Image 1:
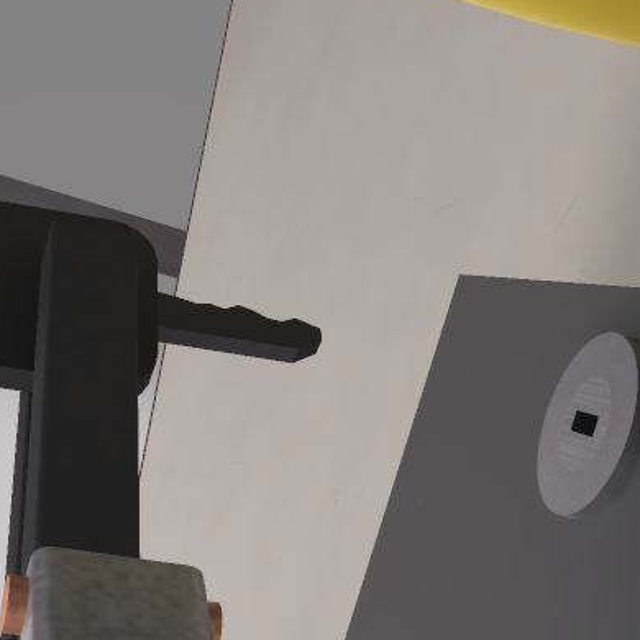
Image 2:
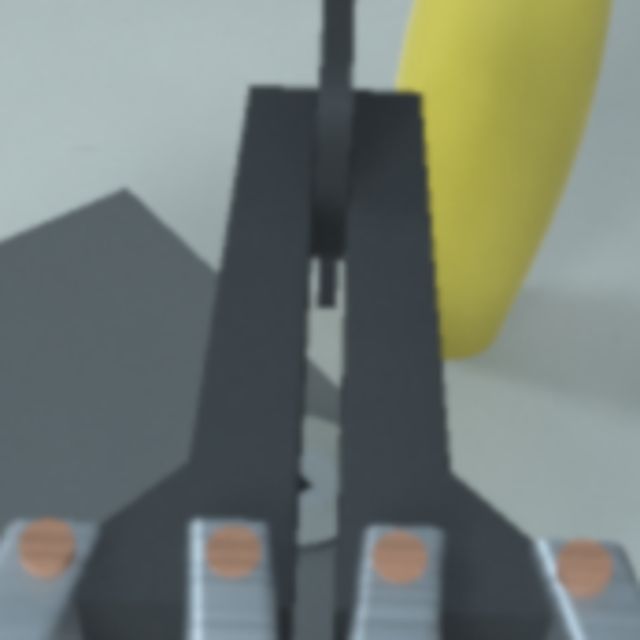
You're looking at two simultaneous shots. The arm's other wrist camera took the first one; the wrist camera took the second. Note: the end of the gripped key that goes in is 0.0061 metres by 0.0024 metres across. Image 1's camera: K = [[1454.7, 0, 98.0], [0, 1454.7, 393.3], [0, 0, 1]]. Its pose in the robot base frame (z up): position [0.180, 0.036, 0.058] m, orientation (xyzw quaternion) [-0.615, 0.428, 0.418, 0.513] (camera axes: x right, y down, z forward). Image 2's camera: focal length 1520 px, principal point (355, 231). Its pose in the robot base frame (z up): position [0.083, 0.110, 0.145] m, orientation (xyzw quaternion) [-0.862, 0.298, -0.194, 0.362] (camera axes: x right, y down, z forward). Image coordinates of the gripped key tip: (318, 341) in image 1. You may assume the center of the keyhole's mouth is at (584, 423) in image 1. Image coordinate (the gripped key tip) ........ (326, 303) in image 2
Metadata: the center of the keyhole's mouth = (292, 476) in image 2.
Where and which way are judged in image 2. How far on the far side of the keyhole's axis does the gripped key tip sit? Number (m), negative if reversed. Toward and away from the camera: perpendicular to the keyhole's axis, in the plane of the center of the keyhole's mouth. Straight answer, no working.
-0.0006

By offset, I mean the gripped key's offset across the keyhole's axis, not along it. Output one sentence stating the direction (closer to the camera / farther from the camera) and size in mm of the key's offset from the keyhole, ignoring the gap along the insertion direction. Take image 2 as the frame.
The key is 0.6 mm closer to the camera.

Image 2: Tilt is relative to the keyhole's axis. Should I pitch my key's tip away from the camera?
No.

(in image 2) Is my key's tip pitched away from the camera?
Yes.

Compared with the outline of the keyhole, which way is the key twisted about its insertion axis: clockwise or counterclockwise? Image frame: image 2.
It's twisted clockwise.

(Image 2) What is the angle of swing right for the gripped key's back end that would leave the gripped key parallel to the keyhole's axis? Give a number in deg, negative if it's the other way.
4

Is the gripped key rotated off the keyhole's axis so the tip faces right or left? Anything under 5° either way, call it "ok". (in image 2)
ok

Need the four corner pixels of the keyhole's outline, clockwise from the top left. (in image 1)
(577, 410), (599, 416), (592, 437), (570, 430)

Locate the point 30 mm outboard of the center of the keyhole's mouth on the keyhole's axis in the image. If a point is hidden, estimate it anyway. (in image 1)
(354, 355)

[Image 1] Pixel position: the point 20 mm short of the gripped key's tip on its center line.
(152, 314)

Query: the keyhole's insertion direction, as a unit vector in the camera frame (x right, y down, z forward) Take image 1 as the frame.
[0.95, 0.27, 0.12]

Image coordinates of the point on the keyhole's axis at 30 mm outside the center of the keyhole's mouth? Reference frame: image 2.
(314, 326)

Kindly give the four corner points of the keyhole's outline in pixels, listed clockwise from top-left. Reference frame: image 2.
(271, 465), (285, 457), (314, 486), (299, 495)

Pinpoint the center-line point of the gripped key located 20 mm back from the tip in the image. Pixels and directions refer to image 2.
(331, 192)

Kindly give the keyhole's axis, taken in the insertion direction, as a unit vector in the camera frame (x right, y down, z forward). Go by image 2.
[-0.12, 0.74, 0.66]

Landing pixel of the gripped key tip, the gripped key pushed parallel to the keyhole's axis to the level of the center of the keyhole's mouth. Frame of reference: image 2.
(300, 480)

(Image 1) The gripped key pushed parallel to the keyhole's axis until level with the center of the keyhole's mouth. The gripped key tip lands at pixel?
(589, 422)
